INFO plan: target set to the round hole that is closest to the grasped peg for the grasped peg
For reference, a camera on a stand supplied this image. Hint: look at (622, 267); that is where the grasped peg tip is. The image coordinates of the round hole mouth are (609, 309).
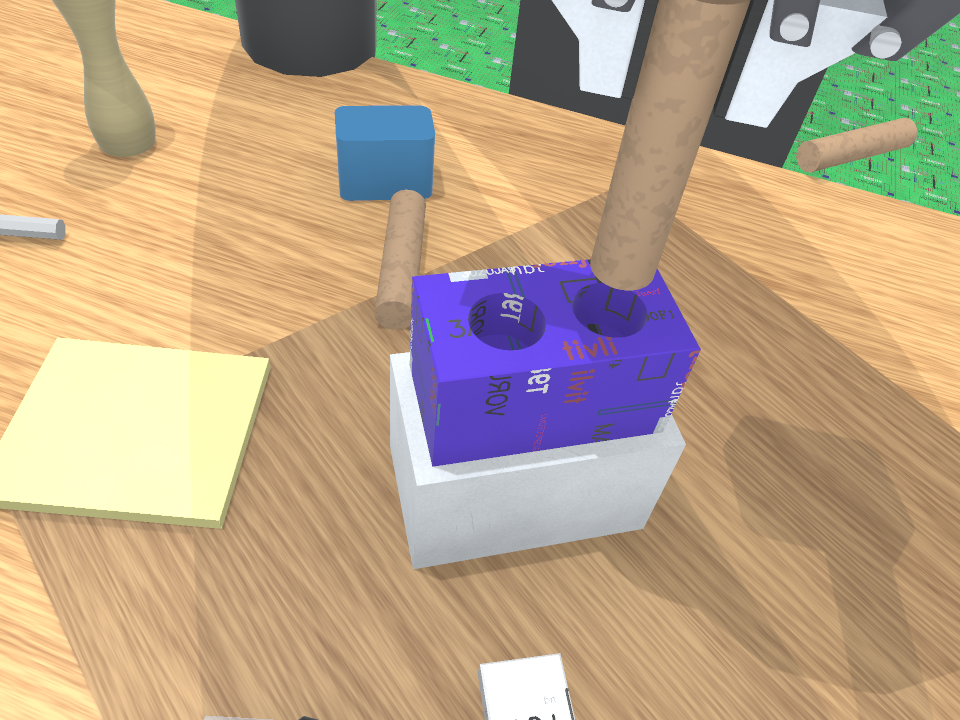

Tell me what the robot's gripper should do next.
It's lined up and straight, so slide it straight in.
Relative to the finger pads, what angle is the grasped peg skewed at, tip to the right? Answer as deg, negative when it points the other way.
0
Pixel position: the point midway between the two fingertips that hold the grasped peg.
(674, 95)
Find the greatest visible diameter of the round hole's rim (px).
76
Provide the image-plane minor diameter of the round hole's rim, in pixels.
52
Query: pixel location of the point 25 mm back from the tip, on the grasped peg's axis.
(648, 181)
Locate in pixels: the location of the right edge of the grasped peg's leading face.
(654, 276)
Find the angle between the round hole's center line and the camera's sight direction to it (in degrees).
46
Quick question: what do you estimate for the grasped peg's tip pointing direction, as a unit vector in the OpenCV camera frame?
[-0.08, 0.64, 0.76]
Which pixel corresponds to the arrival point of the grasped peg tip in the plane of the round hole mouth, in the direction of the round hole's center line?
(608, 311)
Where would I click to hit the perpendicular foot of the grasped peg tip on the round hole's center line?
(623, 265)
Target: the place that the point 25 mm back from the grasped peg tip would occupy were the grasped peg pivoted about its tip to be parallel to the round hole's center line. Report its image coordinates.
(648, 181)
